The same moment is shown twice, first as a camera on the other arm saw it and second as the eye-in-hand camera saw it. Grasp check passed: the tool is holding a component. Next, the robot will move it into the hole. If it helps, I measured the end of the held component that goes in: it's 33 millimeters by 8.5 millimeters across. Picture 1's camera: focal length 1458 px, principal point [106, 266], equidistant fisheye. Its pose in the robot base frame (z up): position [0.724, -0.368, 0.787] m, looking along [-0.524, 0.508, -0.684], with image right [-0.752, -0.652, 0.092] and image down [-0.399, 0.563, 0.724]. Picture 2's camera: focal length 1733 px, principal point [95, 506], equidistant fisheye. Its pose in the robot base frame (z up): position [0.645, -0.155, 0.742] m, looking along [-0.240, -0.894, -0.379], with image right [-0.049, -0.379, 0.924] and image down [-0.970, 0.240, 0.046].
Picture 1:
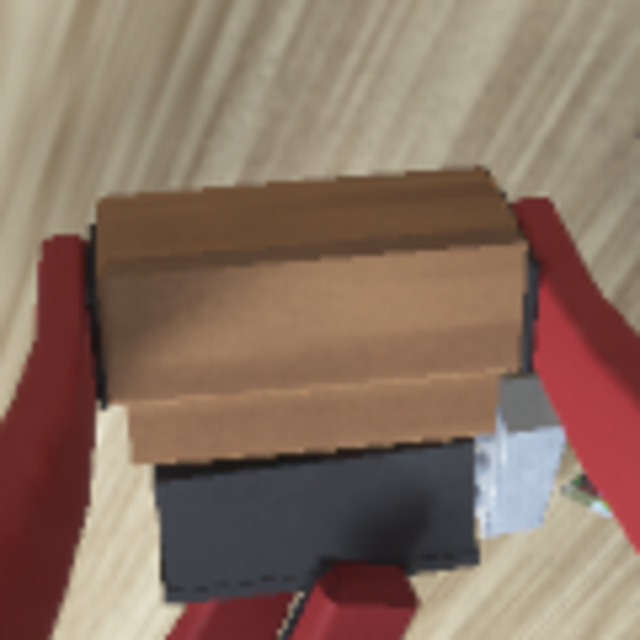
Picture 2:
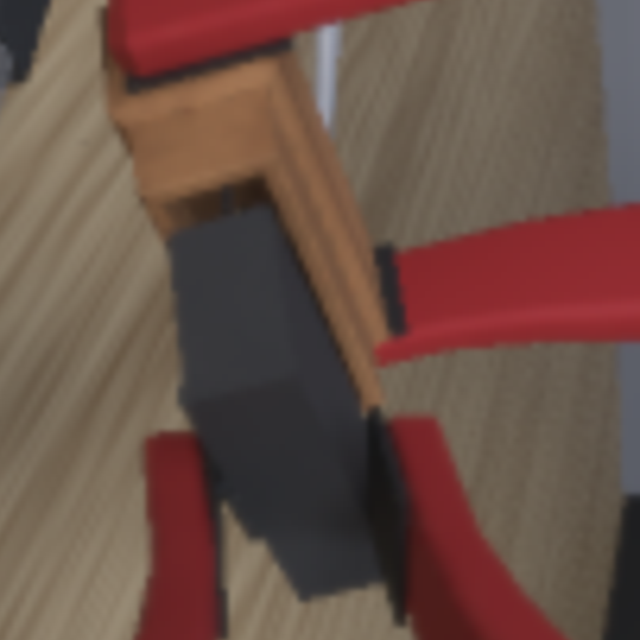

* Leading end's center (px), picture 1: [309, 435]
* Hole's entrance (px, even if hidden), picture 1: [308, 418]
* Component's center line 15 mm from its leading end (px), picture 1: [317, 544]
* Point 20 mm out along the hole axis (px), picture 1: [310, 564]
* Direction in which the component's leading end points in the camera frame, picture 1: [-0.14, -0.86, -0.50]
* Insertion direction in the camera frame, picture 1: [-0.09, -0.86, -0.50]
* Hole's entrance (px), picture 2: [271, 310]
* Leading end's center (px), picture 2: [274, 330]
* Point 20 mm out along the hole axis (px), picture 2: [298, 500]
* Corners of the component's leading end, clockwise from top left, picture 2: [165, 231], [267, 202], [366, 415], [279, 437]
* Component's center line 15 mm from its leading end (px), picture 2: [295, 477]
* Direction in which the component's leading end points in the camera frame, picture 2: [-0.06, -0.85, 0.52]
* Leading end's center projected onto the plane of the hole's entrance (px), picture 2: [271, 310]
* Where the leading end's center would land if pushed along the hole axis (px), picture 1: [309, 418]

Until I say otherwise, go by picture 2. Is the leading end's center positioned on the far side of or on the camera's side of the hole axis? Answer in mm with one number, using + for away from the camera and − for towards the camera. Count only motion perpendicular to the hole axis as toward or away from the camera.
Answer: 0

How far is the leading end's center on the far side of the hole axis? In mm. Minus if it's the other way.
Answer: 0

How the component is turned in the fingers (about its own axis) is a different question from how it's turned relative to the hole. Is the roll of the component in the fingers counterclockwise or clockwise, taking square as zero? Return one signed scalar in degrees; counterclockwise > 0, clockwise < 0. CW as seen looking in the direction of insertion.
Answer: 17.7

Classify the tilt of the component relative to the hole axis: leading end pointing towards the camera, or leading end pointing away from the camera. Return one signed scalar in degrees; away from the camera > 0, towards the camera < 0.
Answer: -2.7

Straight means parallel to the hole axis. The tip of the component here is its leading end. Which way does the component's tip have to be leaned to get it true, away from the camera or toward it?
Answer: Away
